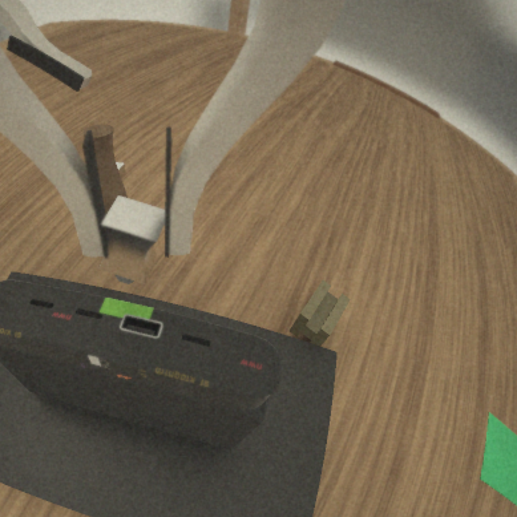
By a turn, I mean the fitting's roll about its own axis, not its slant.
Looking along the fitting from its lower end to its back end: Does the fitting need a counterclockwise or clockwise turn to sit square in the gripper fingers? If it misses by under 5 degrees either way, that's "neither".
clockwise
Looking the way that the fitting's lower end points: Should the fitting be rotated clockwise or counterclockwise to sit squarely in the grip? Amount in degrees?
17 degrees counterclockwise
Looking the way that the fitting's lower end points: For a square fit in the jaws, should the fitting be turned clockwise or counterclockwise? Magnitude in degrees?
17 degrees counterclockwise
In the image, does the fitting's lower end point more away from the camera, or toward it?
away
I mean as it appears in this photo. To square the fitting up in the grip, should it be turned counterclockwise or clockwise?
counterclockwise
